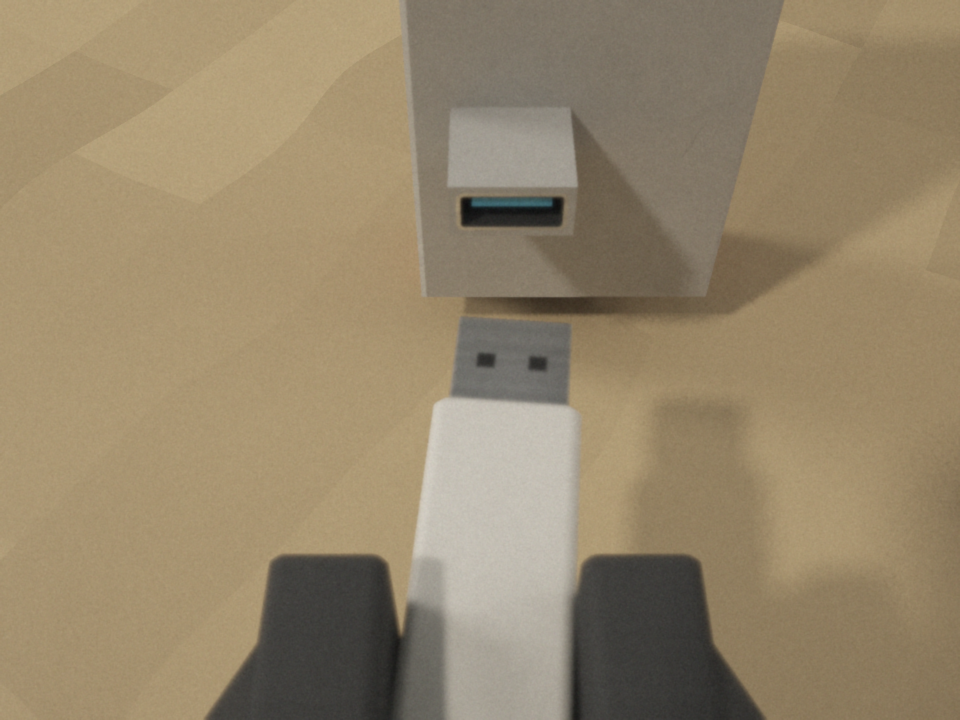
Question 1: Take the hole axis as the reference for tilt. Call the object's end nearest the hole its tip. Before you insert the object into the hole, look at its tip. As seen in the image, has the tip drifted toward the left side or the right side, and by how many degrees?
The right side, 5 degrees

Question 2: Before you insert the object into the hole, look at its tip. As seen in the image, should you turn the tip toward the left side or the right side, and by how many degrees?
The left side, 5 degrees

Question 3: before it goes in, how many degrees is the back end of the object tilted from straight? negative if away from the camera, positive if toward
-3°

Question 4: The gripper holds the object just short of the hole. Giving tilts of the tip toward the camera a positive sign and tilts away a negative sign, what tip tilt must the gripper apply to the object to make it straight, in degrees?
-3°

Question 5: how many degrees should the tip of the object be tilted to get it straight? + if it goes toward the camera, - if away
-3°
